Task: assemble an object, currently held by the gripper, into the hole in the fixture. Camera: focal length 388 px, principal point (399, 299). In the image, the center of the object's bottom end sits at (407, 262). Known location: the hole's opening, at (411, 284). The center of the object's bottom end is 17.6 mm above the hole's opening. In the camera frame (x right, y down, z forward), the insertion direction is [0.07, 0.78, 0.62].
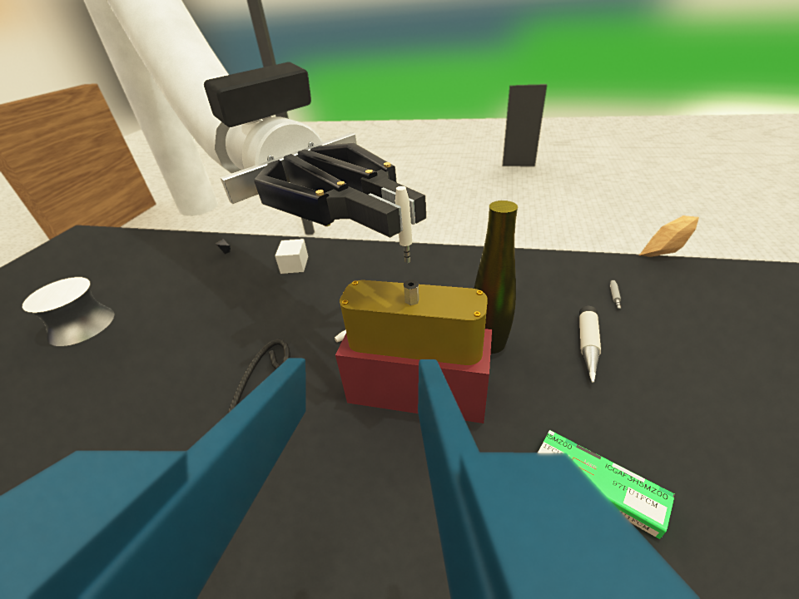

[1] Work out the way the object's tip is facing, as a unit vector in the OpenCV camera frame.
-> [0.09, 0.76, 0.64]
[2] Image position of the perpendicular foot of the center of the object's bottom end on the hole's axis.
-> (409, 261)
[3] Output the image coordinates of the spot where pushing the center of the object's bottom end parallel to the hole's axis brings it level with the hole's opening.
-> (409, 284)
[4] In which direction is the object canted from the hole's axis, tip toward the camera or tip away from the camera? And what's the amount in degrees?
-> Away, 2°
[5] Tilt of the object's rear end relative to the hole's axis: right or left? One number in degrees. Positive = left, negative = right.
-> 1
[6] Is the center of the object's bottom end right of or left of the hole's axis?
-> Left
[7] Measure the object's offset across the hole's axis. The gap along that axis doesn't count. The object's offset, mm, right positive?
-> -1 mm
